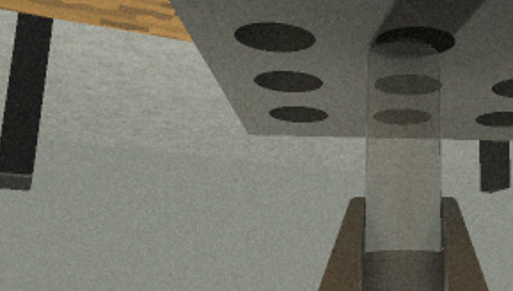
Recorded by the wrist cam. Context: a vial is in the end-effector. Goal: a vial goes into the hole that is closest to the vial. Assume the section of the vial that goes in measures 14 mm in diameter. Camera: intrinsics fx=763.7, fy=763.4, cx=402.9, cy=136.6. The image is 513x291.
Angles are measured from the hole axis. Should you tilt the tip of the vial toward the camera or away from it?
toward
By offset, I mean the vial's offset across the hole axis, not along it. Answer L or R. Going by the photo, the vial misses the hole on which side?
L
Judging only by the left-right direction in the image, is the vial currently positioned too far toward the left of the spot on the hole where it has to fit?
Yes
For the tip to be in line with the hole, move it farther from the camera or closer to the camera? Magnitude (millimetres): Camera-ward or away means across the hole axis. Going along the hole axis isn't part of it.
4.1 mm closer
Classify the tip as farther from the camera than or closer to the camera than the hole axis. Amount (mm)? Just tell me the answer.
4.1 mm farther
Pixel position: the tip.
(403, 51)
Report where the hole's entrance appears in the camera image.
(415, 42)
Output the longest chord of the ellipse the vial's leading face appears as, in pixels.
65
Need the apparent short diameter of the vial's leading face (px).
25
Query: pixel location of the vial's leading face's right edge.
(435, 51)
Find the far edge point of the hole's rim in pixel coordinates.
(415, 55)
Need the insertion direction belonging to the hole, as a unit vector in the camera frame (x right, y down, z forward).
[0.01, -0.97, 0.24]
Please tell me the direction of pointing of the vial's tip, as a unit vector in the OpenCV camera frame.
[0.00, -0.96, 0.29]
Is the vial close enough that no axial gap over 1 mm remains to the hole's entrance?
Yes
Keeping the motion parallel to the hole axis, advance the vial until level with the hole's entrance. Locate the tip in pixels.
(403, 49)
